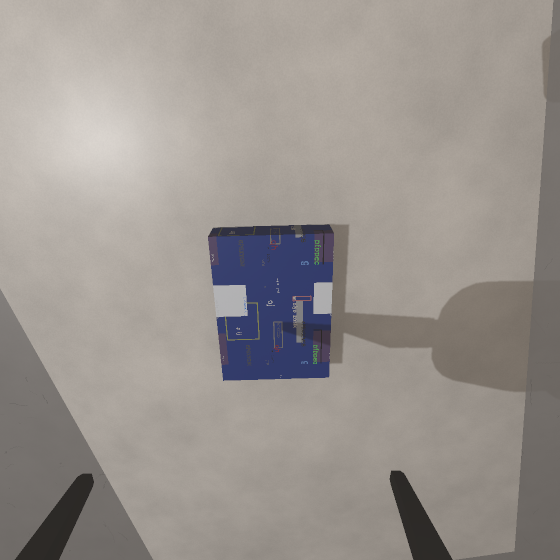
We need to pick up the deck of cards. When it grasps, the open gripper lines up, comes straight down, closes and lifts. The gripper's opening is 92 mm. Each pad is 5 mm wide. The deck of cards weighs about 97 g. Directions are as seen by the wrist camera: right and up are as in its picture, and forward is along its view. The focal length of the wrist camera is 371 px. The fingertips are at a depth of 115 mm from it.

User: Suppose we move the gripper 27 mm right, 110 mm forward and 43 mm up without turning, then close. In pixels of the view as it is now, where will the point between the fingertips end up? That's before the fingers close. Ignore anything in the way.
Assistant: (305, 309)

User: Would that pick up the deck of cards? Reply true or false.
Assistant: false

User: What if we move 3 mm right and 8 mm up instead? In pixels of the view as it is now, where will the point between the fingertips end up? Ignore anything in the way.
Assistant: (251, 451)

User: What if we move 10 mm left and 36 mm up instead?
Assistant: (211, 359)

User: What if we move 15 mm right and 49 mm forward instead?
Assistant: (287, 417)

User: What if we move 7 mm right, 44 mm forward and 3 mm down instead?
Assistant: (269, 428)

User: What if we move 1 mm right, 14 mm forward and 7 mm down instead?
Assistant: (249, 476)

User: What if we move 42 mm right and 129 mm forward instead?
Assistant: (325, 372)

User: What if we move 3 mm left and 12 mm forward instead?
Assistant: (237, 458)

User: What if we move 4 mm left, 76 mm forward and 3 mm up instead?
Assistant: (250, 392)
